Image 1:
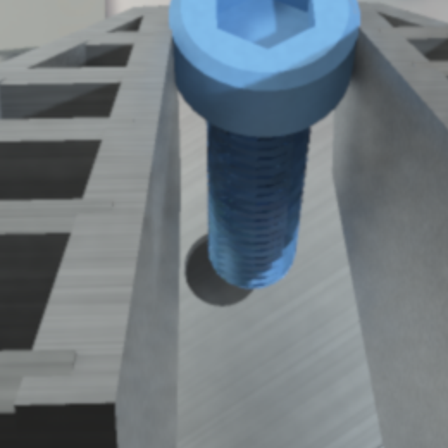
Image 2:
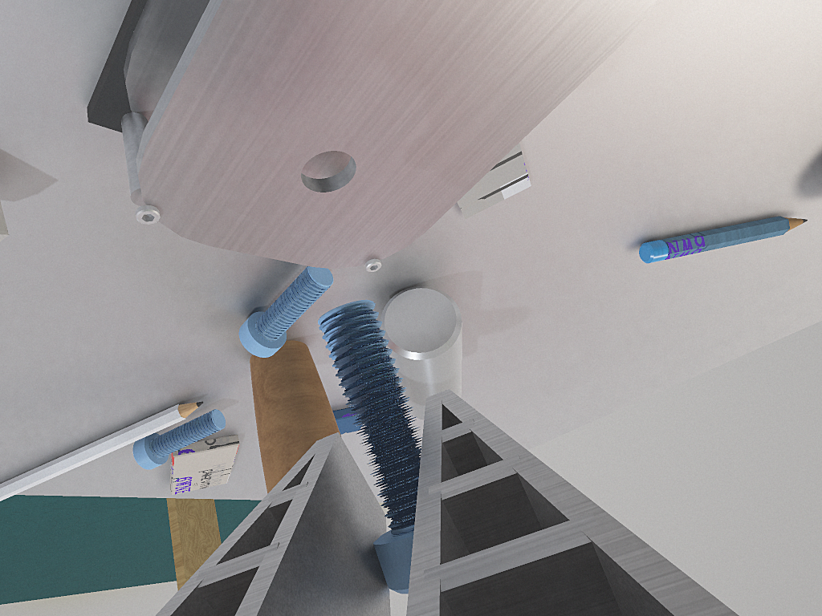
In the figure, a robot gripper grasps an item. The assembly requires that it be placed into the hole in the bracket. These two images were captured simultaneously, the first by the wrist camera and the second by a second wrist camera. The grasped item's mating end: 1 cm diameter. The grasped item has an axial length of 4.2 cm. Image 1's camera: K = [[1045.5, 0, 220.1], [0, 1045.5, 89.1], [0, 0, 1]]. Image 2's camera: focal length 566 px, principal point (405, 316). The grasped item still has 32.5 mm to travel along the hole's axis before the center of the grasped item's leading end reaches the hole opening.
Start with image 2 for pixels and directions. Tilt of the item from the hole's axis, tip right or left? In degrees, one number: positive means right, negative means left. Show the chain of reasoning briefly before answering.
Tip at (345, 311)
30 mm back along its center line: (411, 492)
If it were straight, that would be at (403, 492)
The difference has a component of 6.4 px right
At about 6.96 px/mm, that's 6.4 / 6.96 = 0.9 mm
Its tail end leans asin(0.9 / 30) = 2° that way, so its tip points left
Final answer: -2
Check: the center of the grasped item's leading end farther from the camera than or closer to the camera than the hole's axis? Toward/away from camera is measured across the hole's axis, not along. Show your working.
Tip at (345, 311), hole at (329, 172)
Gap along the axis ≈ 32.5 mm
Pushed straight in, it lands at (299, 166)
Its miss has a component of 13.9 px closer to the camera
Scale that way ≈ 3.75 px/mm
Offset = 13.9 / 3.75 = 3.7 mm
Final answer: closer
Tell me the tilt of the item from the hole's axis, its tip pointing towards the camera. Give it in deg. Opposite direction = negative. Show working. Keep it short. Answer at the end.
If it were straight, the item would be seen about 61° from end-on
It's seen about 76° from end-on
Its tail end leans 76 - 61 = 15° farther from the camera, so its tip points closer to the camera
Final answer: 15
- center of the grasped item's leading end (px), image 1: (251, 250)
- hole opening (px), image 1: (222, 267)
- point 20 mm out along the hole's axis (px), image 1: (218, 236)
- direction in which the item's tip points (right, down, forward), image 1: [0.00, 0.59, 0.81]
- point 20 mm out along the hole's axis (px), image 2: (357, 253)
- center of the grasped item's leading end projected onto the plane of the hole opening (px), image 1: (250, 300)
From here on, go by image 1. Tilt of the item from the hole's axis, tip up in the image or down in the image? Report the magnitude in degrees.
down, 15°
